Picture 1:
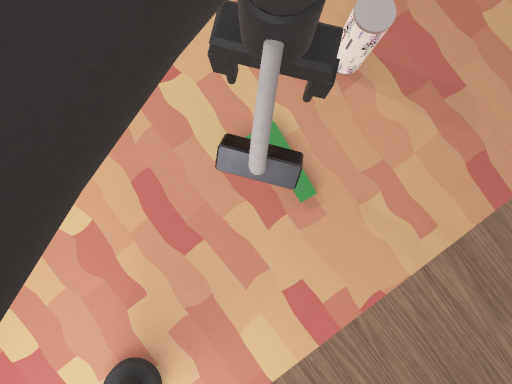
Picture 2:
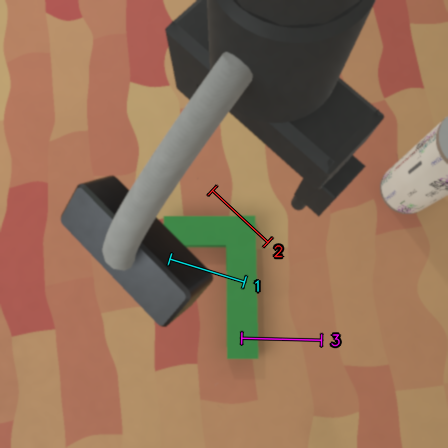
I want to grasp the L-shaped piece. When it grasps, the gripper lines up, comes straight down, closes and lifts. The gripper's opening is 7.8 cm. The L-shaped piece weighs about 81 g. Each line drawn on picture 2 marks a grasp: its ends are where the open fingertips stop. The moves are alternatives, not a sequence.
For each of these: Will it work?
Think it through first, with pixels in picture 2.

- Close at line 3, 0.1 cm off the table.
Open fingertips: (241, 338) and (321, 340)
Way in: a finger hits the L-shaped piece at (238, 328).
Answer: No.

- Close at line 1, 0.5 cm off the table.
Open fingertips: (170, 259) and (244, 282)
Way in: a finger hits the L-shaped piece at (246, 291).
Answer: No.
